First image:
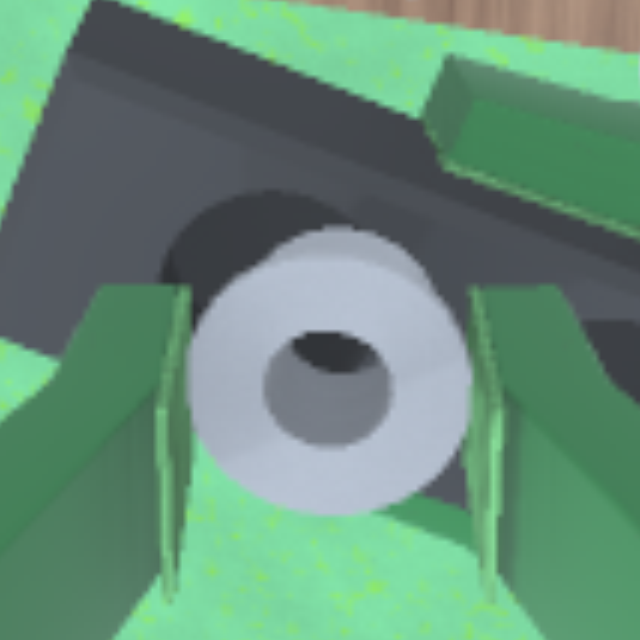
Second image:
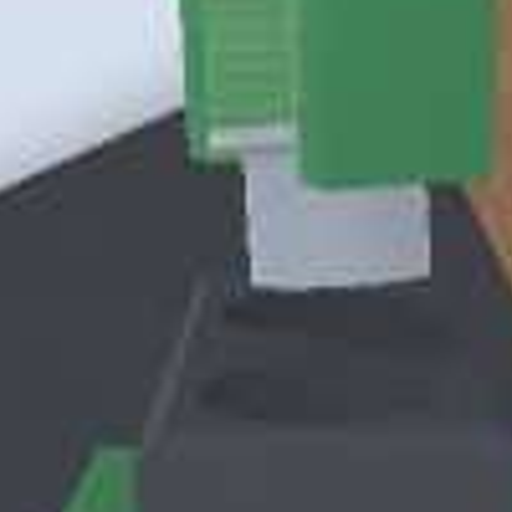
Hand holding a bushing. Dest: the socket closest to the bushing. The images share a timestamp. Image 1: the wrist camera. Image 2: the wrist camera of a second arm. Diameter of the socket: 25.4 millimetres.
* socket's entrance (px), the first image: (271,298)
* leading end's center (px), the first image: (341,319)
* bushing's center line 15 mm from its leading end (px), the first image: (330,376)
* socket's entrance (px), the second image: (321,310)
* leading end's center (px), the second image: (341,277)
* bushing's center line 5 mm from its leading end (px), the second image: (338,235)
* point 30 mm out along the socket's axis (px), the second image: (315,65)
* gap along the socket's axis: 5.3 mm
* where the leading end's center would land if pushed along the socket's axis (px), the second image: (342,321)
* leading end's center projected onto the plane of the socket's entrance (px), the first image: (340,302)

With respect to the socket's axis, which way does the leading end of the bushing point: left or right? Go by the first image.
right

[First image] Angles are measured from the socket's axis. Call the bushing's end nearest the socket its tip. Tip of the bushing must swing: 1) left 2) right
1

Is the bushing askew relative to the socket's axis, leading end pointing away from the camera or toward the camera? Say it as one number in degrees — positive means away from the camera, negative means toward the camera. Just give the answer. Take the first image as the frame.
-1

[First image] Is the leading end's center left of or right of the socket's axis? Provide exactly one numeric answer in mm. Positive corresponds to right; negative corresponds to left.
7.6

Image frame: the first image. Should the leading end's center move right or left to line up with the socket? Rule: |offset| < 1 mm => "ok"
left
